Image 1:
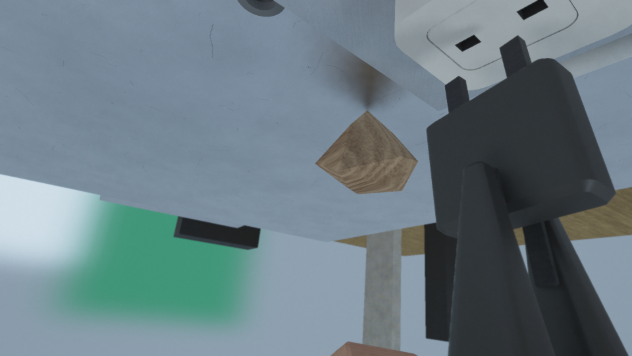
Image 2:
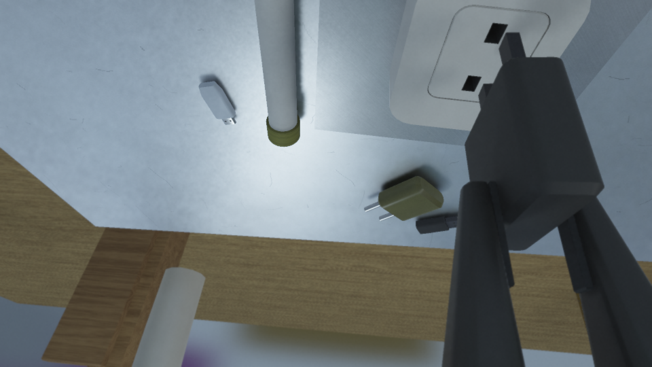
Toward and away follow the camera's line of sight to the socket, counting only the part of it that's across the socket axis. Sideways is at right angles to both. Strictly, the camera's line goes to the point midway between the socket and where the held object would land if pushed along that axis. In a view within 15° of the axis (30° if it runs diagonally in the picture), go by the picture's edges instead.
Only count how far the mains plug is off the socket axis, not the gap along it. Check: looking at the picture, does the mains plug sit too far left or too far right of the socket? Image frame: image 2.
Too far right
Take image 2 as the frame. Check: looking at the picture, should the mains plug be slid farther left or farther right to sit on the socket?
Farther left
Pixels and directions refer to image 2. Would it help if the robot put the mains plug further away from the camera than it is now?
Yes
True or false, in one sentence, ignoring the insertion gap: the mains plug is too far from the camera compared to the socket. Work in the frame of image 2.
False, it is not too far from the camera.
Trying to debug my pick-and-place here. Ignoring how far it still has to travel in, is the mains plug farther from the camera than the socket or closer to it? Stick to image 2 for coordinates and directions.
Closer
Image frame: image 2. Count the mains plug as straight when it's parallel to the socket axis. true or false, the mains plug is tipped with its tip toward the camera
true
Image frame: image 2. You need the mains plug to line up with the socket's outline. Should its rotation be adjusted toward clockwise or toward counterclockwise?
It should be adjusted toward clockwise.
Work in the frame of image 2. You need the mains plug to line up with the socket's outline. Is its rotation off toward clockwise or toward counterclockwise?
It's off toward counterclockwise.
